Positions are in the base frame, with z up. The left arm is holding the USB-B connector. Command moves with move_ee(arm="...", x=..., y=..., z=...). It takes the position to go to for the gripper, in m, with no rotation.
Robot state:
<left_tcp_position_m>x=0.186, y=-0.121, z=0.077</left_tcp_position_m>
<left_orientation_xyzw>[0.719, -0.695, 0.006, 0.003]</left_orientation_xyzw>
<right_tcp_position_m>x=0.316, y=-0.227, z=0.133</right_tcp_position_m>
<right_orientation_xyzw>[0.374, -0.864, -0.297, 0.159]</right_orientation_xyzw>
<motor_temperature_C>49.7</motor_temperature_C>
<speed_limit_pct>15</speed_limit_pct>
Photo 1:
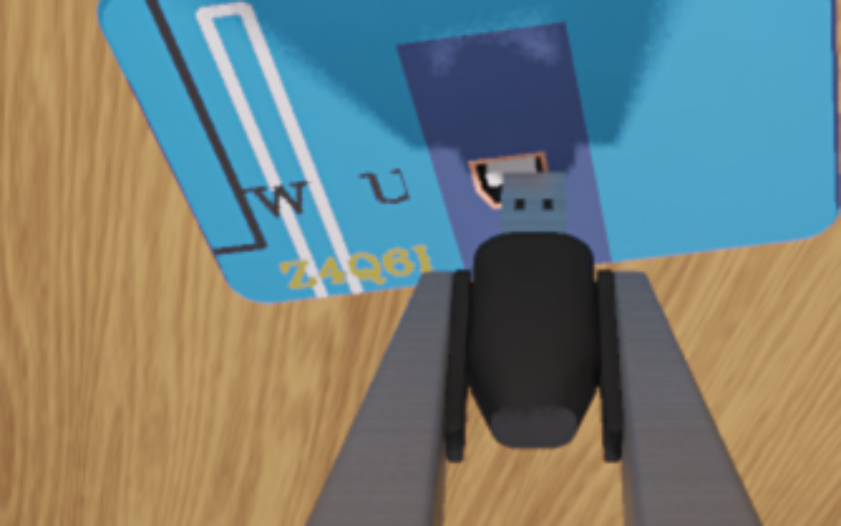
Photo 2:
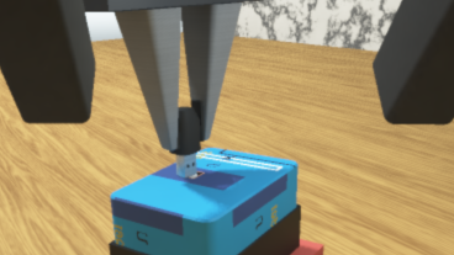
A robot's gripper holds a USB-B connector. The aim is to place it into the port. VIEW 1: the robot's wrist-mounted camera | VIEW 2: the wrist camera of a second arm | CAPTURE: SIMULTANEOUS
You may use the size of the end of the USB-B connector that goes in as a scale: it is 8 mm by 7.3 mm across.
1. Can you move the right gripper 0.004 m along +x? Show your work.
Now at x=0.316, y=-0.227, z=0.133
Move by x=0.004, y=0.000, z=0.000
x: 0.316 + 0.004 = 0.320
y: -0.227 + 0.000 = -0.227
z: 0.133 + 0.000 = 0.133
Answer: move_ee(arm="right", x=0.320, y=-0.227, z=0.133)

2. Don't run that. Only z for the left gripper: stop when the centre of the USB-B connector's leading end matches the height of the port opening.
move_ee(arm="left", x=0.186, y=-0.121, z=0.077)
